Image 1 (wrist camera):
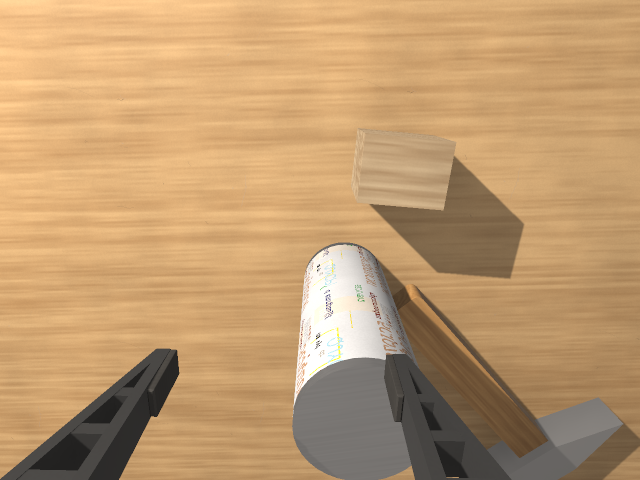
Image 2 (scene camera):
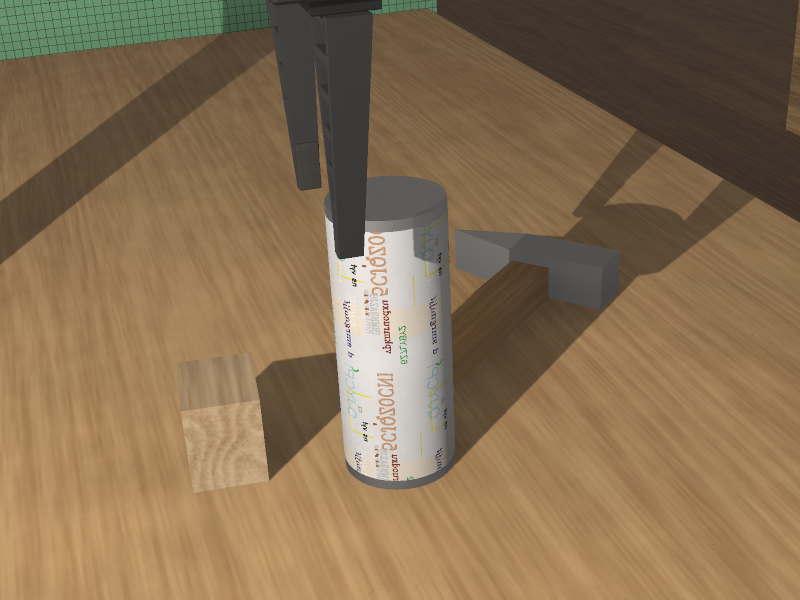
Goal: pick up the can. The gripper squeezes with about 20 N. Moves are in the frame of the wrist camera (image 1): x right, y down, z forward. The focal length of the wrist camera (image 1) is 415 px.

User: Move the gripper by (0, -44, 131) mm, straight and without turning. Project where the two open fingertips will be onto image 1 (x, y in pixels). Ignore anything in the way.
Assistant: (247, 233) and (352, 236)

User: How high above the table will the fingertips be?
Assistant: 2 mm

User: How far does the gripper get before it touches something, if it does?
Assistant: About 39 mm
